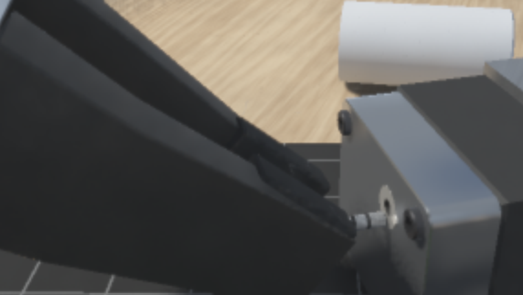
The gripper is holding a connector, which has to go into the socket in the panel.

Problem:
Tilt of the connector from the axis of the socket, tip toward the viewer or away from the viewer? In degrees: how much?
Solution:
Hard to tell from this view: probably between 13° toward and 16° away. A closer look or another angle would help.
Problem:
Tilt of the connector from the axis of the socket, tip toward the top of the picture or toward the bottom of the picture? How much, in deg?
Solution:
1° down
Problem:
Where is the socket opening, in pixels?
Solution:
[387, 207]
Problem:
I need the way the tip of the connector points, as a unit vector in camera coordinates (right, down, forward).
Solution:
[0.96, -0.09, 0.27]
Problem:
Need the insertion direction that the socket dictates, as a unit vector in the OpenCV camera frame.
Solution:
[0.97, -0.12, 0.23]
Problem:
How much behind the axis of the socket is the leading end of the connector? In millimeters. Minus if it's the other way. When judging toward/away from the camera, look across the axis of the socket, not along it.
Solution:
2.4
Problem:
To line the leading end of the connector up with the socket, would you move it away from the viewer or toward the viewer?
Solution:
Toward
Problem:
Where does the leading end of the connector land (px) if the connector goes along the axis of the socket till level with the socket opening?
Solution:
[386, 218]
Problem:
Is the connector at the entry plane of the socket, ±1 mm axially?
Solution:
Yes
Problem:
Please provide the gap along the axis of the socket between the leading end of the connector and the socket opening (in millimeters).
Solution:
0.2
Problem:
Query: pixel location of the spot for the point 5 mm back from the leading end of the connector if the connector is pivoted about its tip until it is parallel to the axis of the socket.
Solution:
[364, 222]
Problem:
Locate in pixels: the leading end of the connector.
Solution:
[385, 218]
